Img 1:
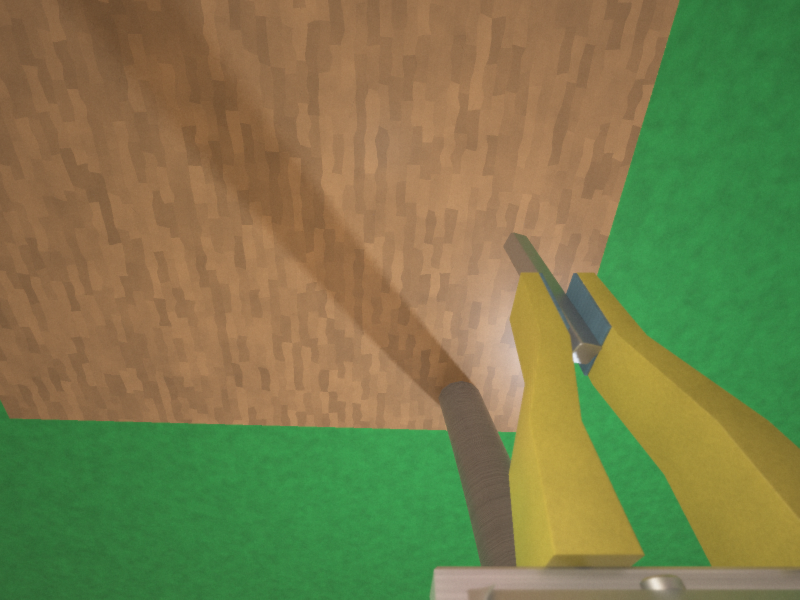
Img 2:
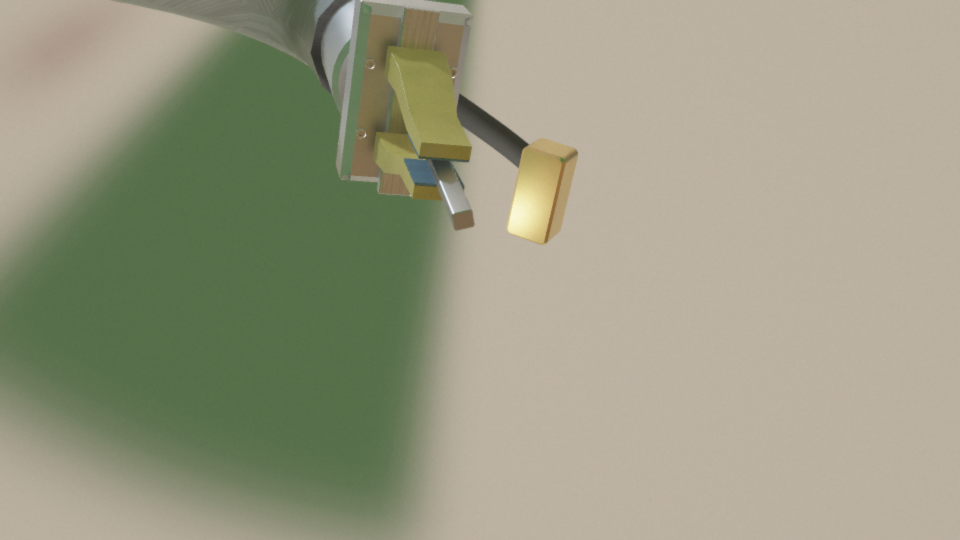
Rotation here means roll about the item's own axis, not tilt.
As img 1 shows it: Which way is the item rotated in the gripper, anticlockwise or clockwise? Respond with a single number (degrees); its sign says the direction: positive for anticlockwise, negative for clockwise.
-19

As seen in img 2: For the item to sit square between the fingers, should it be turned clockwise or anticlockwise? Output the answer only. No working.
Clockwise

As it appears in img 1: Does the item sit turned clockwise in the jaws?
Yes

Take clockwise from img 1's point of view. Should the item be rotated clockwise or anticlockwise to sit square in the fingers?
Anticlockwise

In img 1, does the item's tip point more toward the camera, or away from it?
Away
